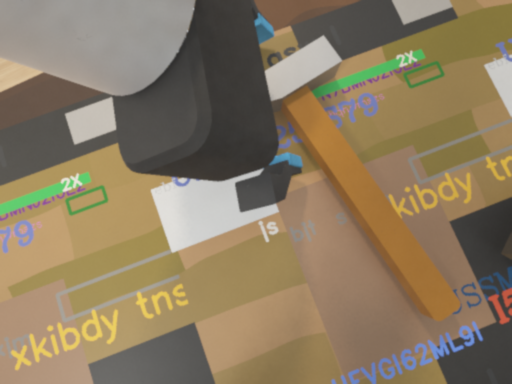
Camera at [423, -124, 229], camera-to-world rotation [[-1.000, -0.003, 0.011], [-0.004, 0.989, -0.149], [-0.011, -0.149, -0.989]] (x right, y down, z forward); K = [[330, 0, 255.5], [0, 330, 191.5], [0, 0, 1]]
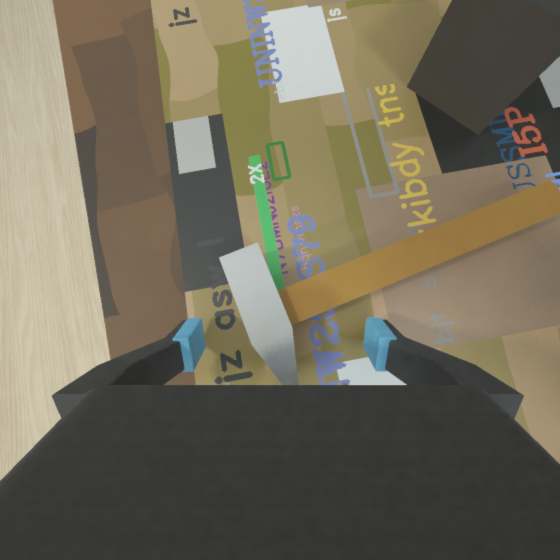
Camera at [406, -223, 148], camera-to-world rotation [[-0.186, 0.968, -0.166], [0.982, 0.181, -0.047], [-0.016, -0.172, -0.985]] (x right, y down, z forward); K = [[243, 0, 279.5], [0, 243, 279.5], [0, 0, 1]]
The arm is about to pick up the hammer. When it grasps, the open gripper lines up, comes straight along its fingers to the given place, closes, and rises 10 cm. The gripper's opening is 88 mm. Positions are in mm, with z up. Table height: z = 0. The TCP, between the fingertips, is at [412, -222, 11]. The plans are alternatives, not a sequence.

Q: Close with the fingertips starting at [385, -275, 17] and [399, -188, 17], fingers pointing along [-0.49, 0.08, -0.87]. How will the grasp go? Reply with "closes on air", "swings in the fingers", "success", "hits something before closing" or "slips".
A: slips

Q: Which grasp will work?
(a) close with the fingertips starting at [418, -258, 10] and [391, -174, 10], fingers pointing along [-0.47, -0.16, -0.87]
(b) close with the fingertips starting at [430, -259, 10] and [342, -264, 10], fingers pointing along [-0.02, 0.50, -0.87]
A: (a)

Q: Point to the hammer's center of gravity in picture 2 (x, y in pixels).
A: [282, 303]
